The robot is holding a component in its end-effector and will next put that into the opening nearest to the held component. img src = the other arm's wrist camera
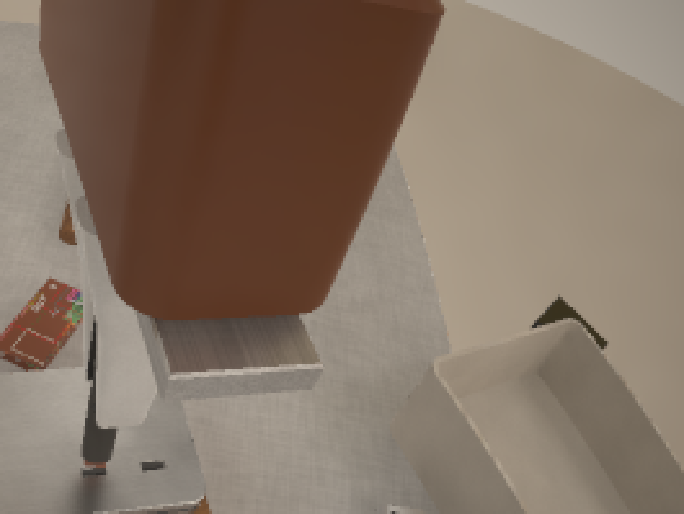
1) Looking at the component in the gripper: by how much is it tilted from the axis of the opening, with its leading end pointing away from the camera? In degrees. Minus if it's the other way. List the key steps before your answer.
If it were straight, the component would be seen about 32° from end-on
It's seen about 32° from end-on
Its rear end leans 32 - 32 = 0°
Final answer: 0

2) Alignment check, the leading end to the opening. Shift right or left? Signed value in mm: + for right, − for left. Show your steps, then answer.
Leading end at [94, 463], opening at [93, 471]
Gap along the axis ≈ 2.4 mm
Pushed straight in, it lands at [93, 467]
Its miss has a component of 0.8 px left
Scale that way ≈ 3.24 px/mm
Offset = 0.8 / 3.24 = 0.2 mm
Final answer: 0.2

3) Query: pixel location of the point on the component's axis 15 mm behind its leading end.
[99, 436]

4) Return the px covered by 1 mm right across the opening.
3.2

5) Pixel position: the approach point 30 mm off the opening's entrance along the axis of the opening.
[104, 415]

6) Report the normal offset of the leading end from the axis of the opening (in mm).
1.4 mm

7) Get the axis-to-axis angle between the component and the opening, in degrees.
0 degrees
